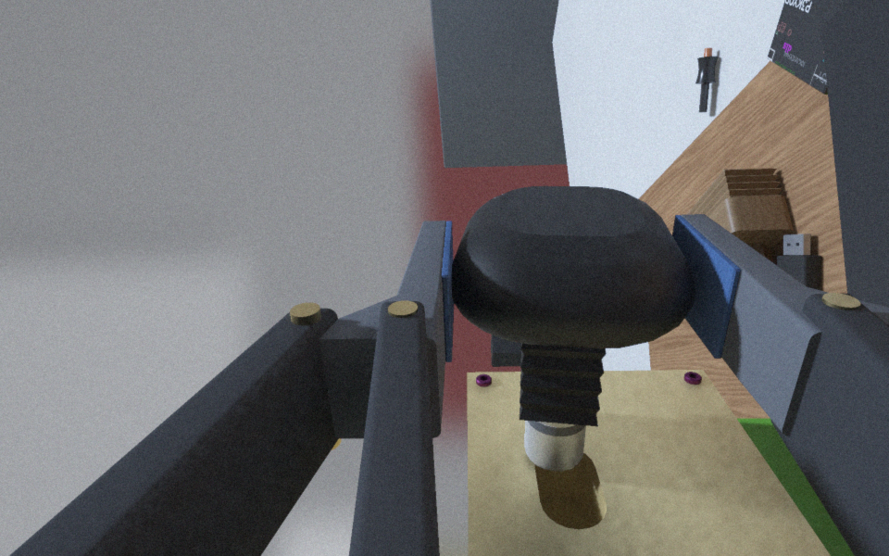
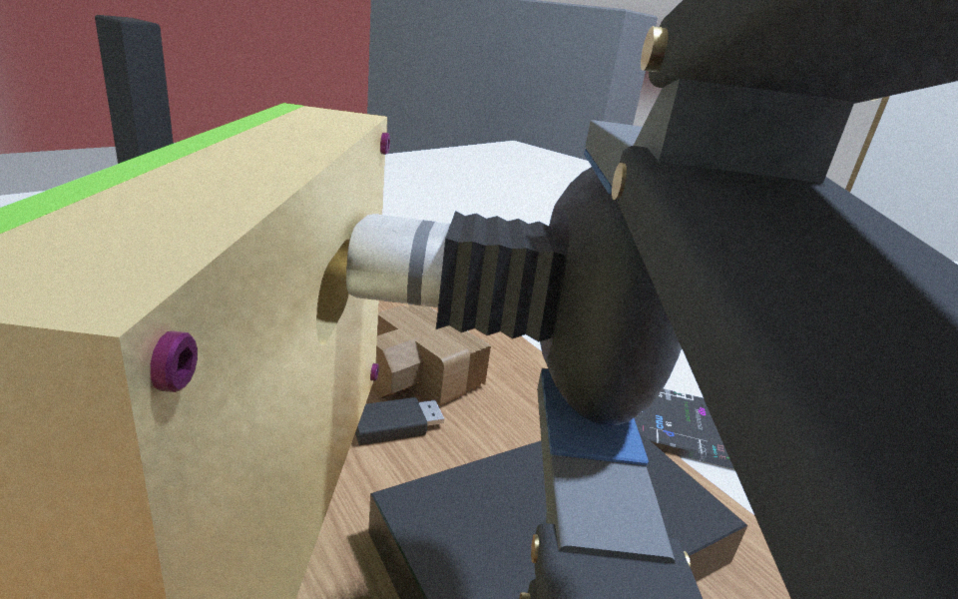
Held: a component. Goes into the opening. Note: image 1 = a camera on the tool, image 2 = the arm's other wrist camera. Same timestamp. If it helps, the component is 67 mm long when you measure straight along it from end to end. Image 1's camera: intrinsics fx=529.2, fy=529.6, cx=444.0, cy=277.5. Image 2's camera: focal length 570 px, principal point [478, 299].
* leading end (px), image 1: [553, 436]
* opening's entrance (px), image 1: [568, 483]
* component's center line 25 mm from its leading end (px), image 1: [558, 362]
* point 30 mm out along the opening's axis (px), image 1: [576, 388]
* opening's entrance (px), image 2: [336, 289]
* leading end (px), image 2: [360, 253]
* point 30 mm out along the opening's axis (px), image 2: [489, 308]
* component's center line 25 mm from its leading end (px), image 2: [474, 267]
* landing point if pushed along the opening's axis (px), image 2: [355, 252]
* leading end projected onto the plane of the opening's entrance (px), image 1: [553, 439]
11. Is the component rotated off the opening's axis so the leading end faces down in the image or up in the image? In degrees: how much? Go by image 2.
0 degrees
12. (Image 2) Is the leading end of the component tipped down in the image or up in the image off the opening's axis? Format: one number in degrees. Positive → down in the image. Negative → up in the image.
0
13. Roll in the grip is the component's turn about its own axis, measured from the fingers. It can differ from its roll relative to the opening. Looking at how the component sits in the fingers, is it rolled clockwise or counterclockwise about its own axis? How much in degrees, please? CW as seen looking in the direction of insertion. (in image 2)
clockwise, 8 degrees
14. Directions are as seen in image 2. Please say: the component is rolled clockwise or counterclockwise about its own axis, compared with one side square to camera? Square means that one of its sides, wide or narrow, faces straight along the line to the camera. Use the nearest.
counterclockwise
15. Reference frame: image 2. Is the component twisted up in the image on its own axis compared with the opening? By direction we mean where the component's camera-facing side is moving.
yes
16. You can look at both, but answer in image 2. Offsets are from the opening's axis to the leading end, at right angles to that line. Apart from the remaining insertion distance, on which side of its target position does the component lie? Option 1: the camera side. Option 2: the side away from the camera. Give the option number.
2
